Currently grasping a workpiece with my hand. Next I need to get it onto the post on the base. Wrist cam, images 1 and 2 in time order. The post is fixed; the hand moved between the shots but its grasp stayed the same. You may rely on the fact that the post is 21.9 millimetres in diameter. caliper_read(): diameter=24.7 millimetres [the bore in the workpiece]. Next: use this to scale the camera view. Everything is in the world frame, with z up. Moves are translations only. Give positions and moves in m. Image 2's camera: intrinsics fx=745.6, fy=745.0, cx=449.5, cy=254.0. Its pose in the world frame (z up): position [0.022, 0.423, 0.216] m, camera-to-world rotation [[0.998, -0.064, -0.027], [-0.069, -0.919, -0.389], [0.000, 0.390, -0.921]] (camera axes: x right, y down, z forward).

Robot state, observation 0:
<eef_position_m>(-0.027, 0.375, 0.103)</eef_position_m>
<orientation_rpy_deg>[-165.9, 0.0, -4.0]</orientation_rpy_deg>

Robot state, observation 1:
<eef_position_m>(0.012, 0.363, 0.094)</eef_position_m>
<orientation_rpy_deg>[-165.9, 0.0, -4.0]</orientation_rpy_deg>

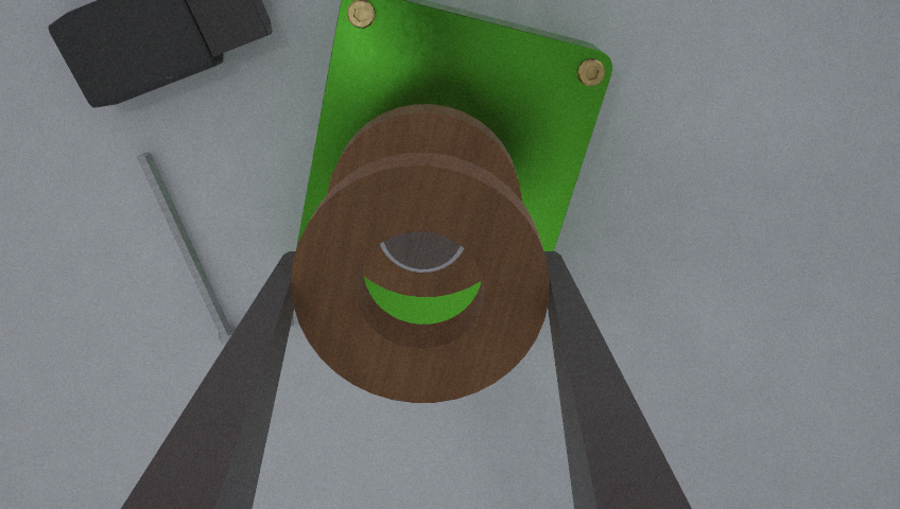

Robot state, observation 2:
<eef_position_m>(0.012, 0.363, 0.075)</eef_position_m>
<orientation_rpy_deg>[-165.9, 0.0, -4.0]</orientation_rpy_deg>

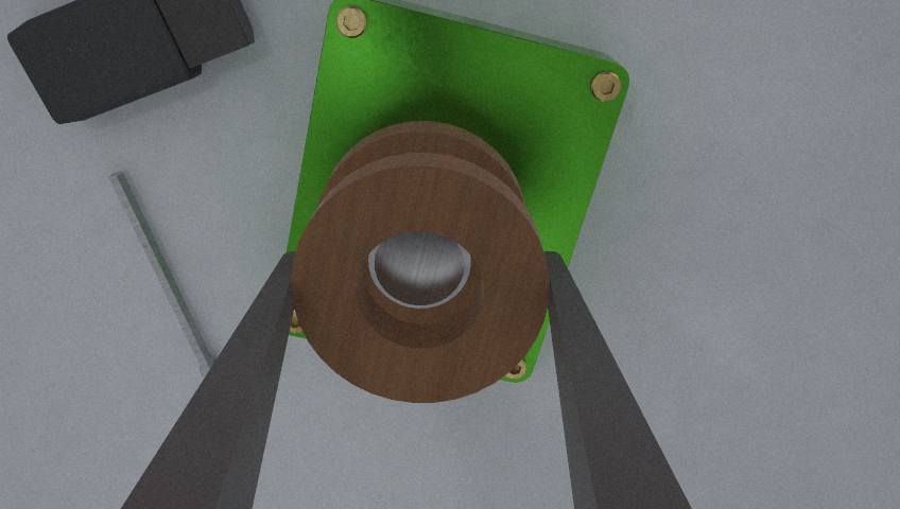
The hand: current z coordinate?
0.075 m
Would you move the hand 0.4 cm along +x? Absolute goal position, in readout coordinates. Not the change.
(0.016, 0.363, 0.075)
